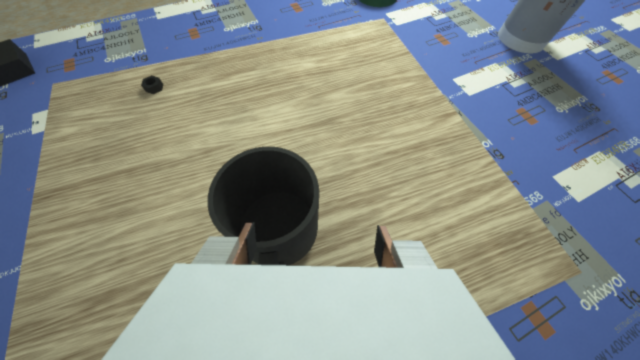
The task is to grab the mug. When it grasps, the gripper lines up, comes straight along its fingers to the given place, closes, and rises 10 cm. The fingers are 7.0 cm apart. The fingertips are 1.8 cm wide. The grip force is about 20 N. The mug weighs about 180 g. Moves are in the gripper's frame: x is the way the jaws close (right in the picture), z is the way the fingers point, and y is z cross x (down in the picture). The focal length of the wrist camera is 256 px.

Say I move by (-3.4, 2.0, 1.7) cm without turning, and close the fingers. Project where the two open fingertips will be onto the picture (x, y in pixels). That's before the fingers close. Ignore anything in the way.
(213, 244) and (317, 246)

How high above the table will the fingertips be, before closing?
5.7 cm

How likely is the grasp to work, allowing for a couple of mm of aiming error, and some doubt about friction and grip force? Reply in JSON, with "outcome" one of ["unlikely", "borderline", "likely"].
{"outcome": "likely"}
